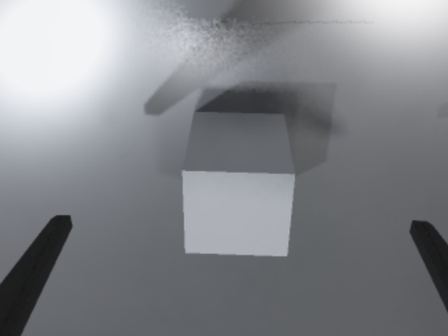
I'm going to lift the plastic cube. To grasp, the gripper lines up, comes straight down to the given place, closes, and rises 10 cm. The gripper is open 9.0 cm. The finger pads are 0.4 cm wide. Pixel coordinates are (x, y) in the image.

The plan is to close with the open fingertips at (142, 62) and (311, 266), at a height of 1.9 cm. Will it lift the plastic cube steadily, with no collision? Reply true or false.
true
